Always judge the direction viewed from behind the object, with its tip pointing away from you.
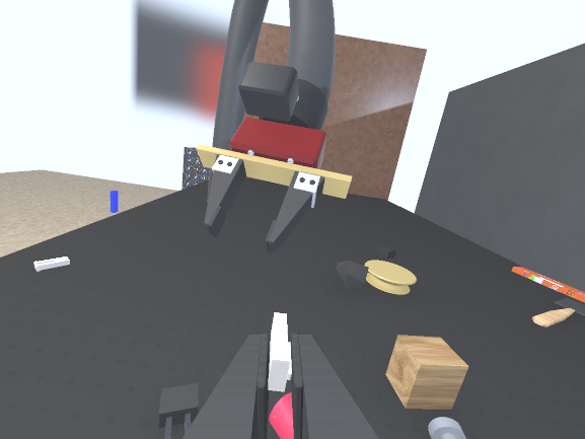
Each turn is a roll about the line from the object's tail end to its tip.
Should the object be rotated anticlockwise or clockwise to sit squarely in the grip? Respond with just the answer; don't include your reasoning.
Anticlockwise
